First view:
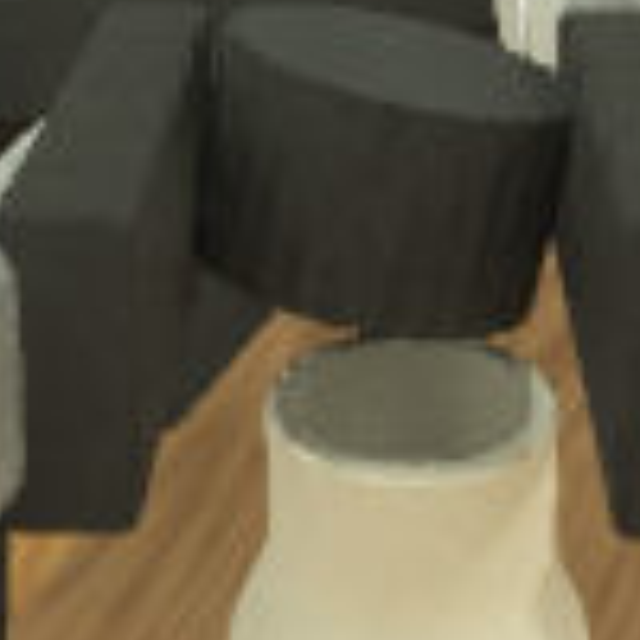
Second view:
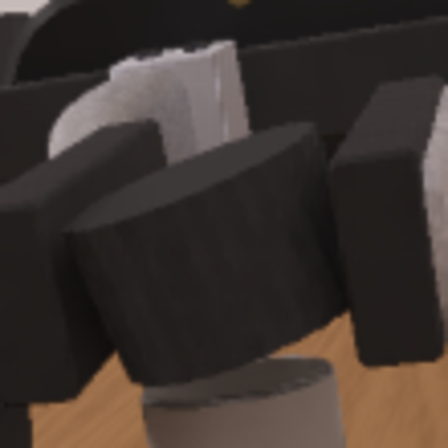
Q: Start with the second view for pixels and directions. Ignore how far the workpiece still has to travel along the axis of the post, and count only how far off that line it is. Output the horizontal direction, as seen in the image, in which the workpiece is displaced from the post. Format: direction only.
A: right
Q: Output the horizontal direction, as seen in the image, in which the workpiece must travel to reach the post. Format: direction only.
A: left
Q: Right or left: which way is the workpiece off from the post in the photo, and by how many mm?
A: Right, 2.1 mm
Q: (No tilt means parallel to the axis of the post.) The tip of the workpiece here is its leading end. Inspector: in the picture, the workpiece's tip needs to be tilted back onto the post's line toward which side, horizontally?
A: Left
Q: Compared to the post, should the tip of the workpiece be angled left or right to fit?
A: Left.
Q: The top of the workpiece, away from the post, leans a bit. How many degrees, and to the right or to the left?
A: 13° to the left
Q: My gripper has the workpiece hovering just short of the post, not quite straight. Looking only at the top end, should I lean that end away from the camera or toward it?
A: Away from the camera.
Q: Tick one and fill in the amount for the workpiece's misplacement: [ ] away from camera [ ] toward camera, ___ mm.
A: Toward camera, 7.5 mm
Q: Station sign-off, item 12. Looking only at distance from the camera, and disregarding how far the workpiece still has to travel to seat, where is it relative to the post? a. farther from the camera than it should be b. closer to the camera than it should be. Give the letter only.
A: b
